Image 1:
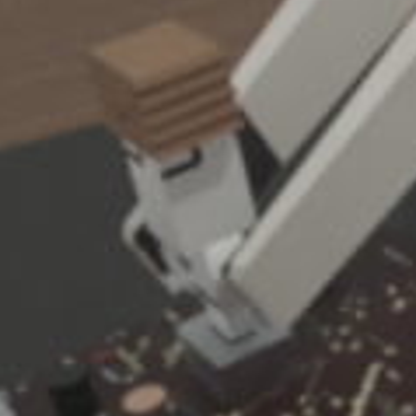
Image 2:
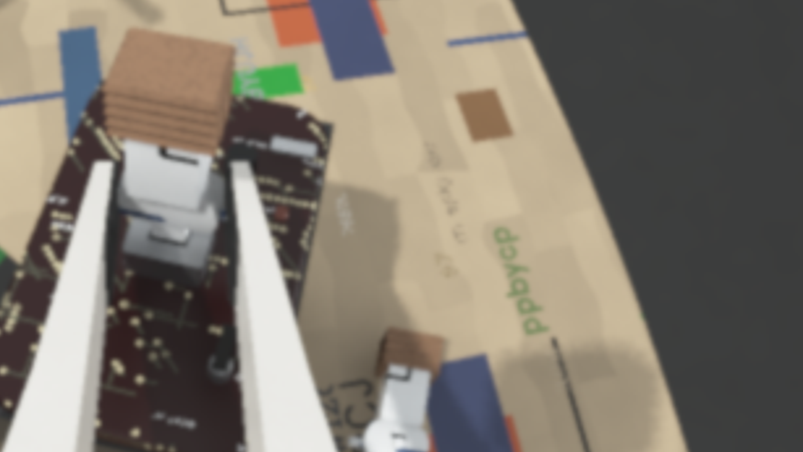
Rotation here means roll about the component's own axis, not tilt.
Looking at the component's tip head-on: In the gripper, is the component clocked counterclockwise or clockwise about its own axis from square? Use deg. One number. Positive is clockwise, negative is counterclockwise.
-14.2

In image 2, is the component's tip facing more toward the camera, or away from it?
Away

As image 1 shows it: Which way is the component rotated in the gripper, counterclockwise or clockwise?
Clockwise
